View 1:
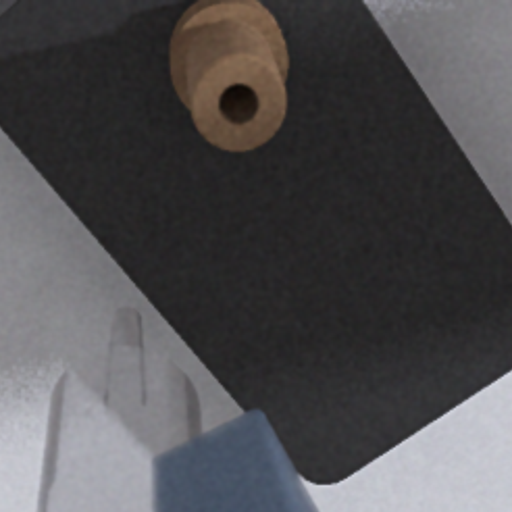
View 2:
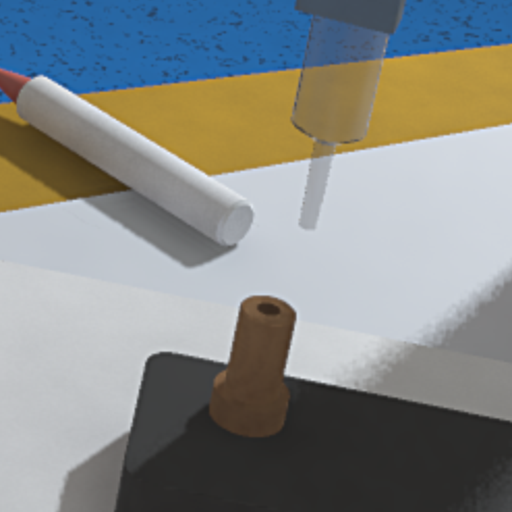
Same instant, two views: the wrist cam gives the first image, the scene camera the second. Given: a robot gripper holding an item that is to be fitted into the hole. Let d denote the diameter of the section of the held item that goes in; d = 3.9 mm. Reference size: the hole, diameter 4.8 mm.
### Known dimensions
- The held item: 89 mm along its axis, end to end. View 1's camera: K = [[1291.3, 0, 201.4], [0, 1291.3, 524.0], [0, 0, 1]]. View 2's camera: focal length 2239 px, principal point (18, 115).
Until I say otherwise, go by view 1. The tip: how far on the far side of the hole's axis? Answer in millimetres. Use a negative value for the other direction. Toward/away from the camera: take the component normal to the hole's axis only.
13
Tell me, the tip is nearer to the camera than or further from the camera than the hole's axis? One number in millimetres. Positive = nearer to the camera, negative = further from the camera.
-13
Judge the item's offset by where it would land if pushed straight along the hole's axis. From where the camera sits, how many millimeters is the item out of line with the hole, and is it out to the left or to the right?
15 mm, to the left
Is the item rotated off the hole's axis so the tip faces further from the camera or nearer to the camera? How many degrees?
0°
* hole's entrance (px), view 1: (238, 104)
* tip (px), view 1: (126, 320)
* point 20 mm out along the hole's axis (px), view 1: (251, 155)
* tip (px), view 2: (307, 226)
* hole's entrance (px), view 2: (268, 309)
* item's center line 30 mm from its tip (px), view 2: (339, 79)
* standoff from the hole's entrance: 30 mm
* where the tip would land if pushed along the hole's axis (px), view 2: (277, 362)
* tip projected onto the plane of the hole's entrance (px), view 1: (128, 221)
